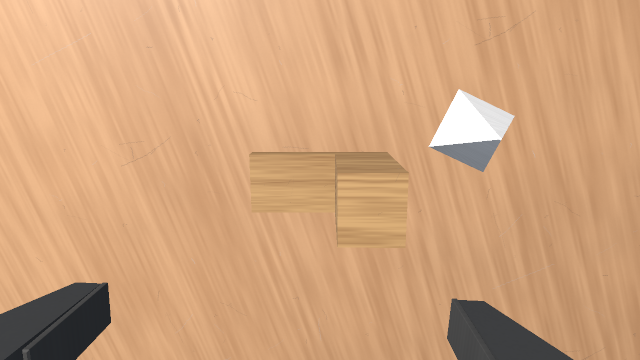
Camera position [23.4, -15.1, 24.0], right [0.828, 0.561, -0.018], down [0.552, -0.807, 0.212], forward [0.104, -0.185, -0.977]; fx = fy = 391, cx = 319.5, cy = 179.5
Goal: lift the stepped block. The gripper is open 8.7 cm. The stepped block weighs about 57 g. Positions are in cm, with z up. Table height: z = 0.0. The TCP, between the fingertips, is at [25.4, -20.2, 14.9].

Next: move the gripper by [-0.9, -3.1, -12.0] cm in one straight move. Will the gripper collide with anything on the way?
Yes

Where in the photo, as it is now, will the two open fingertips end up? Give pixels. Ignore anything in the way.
[185, 225] and [338, 232]
